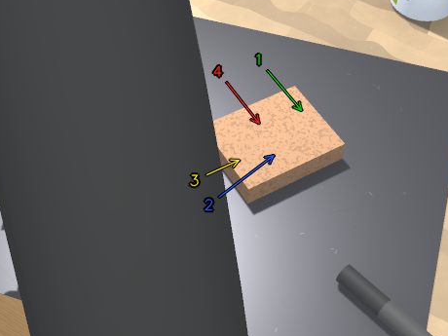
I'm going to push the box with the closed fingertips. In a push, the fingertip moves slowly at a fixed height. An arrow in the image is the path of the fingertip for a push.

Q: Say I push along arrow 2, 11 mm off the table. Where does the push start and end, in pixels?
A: From (219, 196) to (273, 155)

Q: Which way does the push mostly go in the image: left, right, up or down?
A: right

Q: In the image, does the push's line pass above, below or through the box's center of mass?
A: Below it

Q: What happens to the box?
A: It slides, and turns counterclockwise by about 15° (seen from above).
